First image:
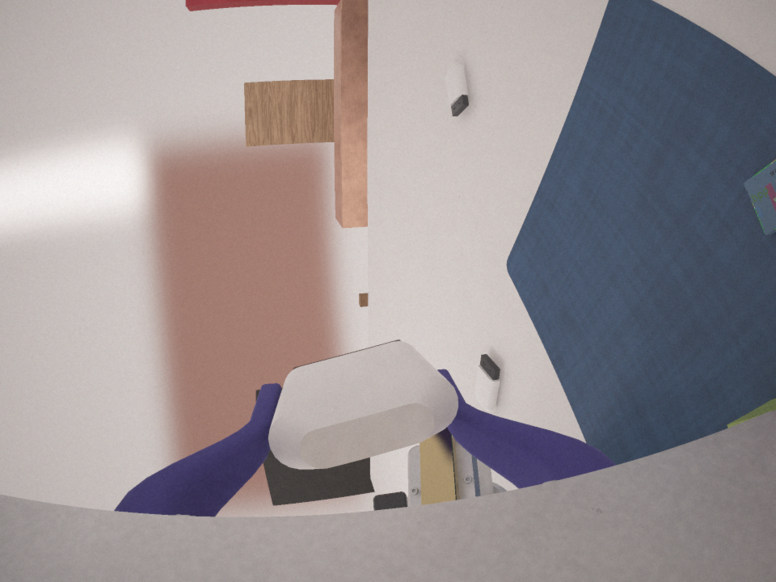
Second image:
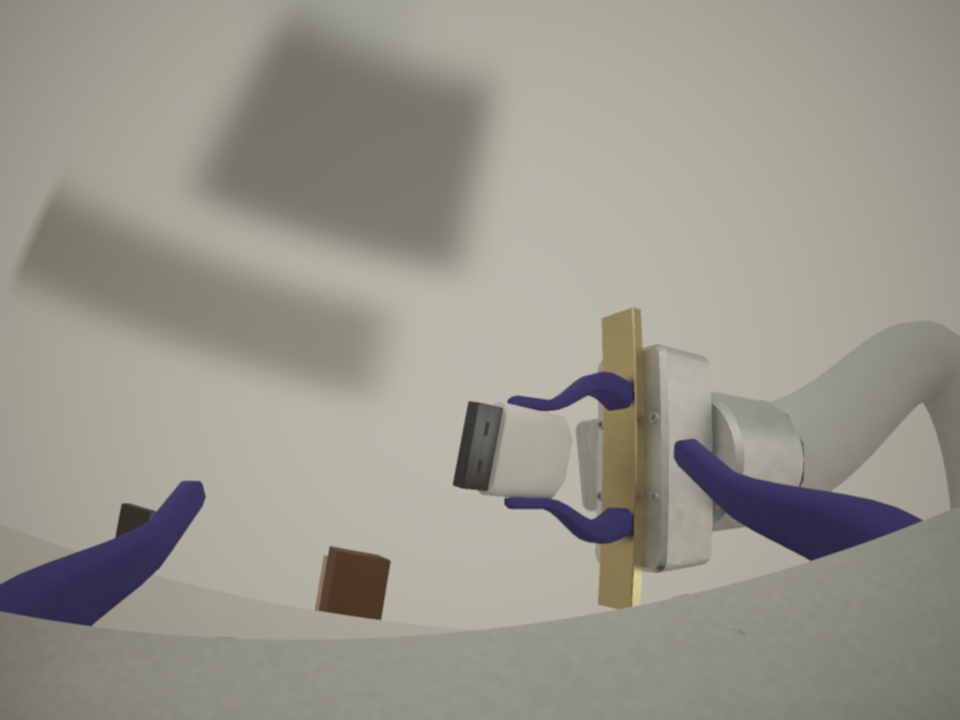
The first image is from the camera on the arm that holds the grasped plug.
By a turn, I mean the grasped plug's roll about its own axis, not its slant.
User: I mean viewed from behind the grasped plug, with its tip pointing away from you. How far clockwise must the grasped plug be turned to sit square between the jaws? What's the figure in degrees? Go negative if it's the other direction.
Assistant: 10.1
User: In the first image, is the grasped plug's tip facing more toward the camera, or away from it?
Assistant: away
